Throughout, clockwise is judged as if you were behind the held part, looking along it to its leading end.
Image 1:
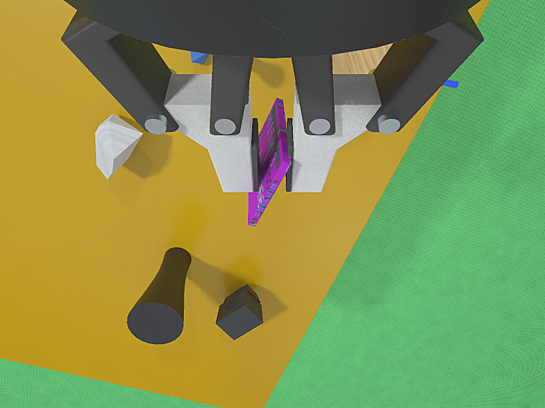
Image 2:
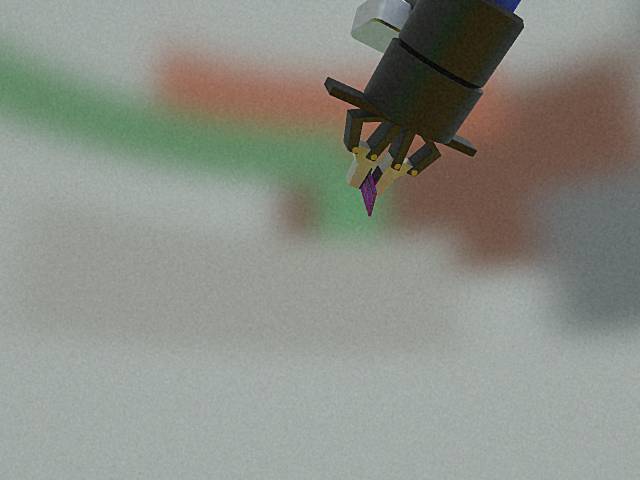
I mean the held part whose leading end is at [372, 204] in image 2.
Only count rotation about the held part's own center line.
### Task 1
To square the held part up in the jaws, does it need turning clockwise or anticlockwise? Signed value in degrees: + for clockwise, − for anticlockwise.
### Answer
-23.4
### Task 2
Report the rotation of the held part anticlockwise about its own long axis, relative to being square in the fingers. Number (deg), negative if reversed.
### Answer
-23.4
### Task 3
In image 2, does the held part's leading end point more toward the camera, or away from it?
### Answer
toward
